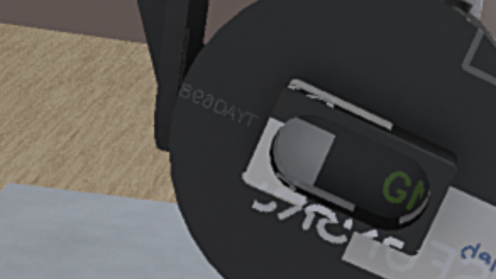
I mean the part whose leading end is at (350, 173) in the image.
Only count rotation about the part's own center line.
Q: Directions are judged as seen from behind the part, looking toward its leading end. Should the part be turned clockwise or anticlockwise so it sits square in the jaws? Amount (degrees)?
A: clockwise, 19°
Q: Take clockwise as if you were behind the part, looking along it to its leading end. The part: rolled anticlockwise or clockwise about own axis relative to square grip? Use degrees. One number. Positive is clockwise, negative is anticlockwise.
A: -19
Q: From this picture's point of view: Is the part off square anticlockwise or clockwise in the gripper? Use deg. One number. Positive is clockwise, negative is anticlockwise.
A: 19
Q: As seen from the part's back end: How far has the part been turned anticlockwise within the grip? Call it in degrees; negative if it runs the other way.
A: 19
